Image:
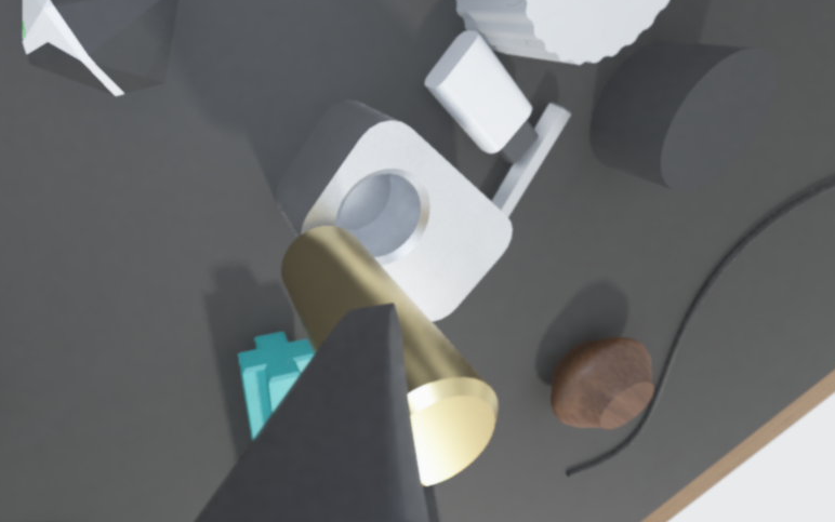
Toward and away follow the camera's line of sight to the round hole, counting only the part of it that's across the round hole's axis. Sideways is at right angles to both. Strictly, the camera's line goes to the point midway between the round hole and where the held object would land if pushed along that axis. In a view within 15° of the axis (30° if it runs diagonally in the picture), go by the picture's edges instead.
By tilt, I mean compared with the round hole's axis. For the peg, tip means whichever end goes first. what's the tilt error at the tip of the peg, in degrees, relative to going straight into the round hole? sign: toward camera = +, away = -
-2°

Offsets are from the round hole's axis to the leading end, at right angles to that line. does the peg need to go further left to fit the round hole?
no

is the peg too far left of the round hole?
yes

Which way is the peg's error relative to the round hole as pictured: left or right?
Left
